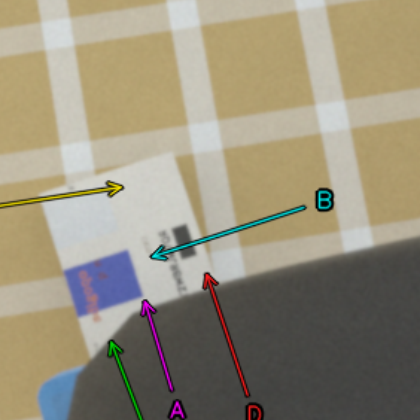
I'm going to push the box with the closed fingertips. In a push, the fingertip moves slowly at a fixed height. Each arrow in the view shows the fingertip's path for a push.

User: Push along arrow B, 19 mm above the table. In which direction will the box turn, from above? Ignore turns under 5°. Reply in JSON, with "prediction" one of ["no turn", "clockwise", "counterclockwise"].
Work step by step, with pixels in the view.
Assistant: The push goes from (304, 207) to (152, 256).
In the view, it goes mostly left.
The center of mass is at (134, 263).
The push's line passes through the center of mass.
Pushing left, through the center of mass, slides it with almost no turn.
Answer: {"prediction": "no turn"}
